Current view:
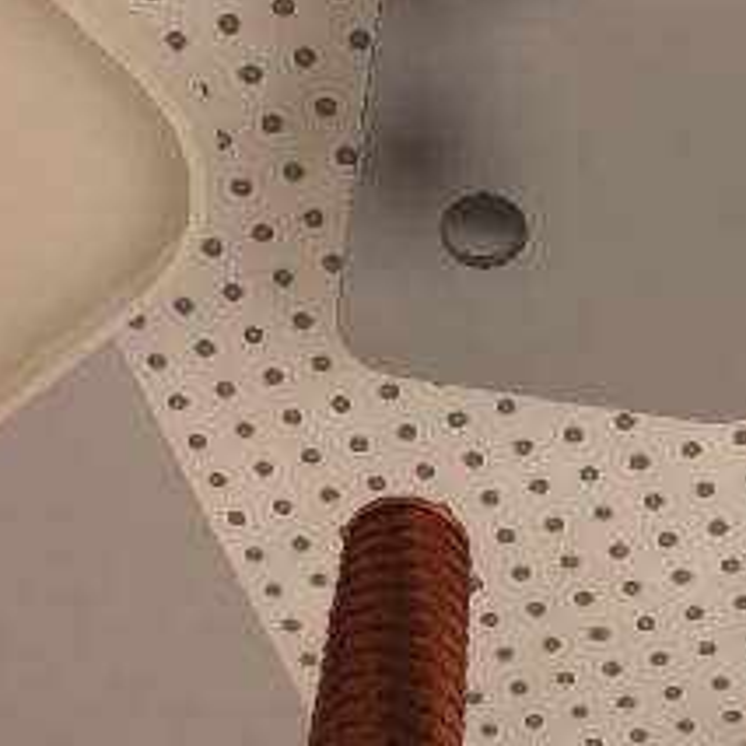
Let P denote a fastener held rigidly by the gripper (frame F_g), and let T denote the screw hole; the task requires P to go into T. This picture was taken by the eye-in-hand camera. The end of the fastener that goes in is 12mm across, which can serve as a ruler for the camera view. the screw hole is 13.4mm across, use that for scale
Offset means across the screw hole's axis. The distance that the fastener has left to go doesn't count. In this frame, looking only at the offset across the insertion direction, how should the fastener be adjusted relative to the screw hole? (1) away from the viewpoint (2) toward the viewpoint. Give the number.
1
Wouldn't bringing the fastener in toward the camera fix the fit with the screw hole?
No
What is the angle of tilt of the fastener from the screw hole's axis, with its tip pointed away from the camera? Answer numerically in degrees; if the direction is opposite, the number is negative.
0
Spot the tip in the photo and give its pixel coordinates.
x=408, y=541
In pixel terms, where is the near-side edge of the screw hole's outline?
x=482, y=193
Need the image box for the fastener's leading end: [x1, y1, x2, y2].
[346, 492, 470, 589]
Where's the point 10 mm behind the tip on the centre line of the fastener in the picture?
x=397, y=640
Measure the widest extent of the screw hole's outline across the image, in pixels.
89
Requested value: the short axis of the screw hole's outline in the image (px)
76
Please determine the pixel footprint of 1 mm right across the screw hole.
6.6
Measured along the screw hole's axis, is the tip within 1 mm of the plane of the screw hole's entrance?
No
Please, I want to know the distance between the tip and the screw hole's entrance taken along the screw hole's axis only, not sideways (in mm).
67.8
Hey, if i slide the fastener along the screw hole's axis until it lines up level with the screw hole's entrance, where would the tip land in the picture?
x=414, y=165
